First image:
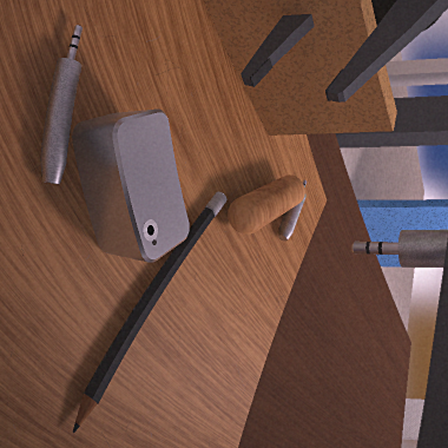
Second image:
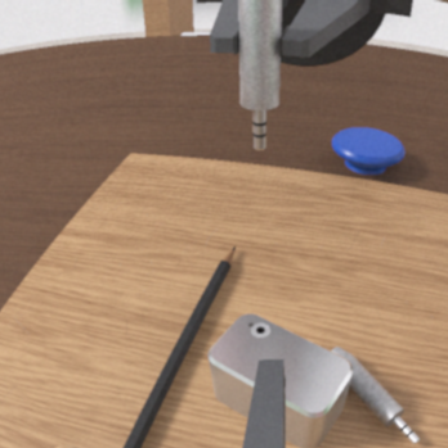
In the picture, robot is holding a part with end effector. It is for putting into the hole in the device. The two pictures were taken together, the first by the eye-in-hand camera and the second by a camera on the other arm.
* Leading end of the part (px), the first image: [353, 247]
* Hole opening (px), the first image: [150, 230]
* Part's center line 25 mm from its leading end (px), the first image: [442, 248]
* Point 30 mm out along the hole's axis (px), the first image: [211, 237]
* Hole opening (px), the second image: [260, 330]
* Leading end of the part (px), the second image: [259, 148]
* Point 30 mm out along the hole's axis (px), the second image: [259, 275]
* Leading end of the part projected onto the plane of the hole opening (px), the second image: [260, 330]
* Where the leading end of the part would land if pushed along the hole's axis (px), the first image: [150, 230]
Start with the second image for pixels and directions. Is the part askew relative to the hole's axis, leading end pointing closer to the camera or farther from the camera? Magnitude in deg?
0°
